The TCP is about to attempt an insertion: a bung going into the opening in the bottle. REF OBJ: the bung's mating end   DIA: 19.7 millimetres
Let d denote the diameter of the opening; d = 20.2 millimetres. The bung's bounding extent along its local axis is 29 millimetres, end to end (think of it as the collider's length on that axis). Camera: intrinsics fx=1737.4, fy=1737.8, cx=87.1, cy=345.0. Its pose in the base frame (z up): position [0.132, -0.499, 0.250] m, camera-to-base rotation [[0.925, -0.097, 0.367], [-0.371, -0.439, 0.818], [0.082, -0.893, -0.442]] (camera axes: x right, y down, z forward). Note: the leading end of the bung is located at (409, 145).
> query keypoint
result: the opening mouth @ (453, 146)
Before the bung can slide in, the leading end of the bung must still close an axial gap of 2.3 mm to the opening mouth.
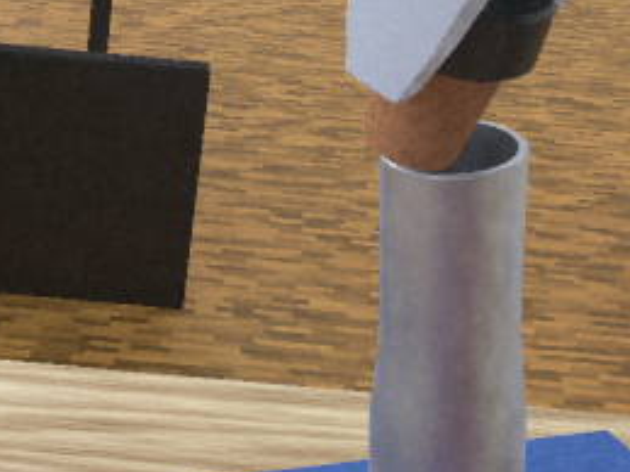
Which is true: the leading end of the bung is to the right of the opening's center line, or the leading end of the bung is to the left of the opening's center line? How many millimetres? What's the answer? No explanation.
7 mm left

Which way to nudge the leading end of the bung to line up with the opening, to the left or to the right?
right

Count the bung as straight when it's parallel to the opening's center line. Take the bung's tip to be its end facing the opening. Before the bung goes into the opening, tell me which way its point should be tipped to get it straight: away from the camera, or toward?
Toward

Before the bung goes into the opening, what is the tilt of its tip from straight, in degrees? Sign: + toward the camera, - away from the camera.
-3°

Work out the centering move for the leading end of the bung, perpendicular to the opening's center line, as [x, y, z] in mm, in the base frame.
[8.1, 0.3, 1.5]

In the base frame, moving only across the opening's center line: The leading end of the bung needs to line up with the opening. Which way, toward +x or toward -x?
+x

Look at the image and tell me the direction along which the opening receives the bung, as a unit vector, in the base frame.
[0.18, 0.00, -0.98]

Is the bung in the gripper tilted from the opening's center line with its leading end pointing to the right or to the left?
left

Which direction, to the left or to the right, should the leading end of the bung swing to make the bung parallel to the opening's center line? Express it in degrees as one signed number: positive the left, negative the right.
-17

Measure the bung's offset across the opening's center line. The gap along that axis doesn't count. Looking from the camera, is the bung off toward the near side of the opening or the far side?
Near side

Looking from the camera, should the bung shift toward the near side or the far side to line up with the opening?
Far side

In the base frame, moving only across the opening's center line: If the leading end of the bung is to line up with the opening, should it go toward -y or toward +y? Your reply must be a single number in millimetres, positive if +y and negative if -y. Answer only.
0

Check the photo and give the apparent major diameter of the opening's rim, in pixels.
129

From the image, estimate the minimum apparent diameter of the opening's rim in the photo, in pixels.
52

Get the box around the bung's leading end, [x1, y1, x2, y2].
[363, 120, 455, 170]

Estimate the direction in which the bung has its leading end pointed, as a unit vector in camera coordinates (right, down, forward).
[-0.19, 0.79, 0.58]

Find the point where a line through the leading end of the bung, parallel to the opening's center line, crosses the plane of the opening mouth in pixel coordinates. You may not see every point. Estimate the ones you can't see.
(409, 158)

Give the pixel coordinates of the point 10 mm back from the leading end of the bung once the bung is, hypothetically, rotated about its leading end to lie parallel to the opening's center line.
(409, 85)

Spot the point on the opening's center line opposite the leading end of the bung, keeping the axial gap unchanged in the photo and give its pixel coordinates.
(453, 132)
